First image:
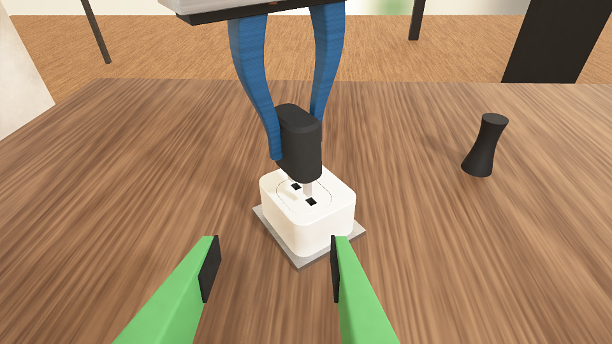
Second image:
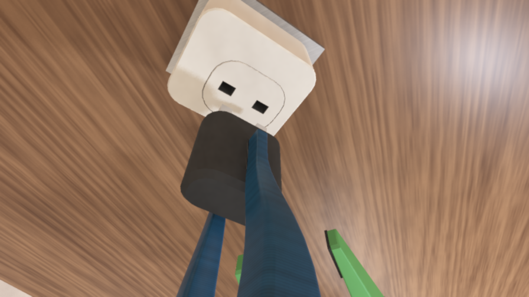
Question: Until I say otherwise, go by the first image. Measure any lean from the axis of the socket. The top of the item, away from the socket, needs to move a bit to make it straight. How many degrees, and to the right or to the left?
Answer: 2.0° to the right
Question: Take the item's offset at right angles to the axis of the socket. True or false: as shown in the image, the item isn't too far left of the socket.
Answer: False
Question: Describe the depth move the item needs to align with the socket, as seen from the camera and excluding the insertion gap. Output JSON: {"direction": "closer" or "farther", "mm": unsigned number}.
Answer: {"direction": "farther", "mm": 5.4}
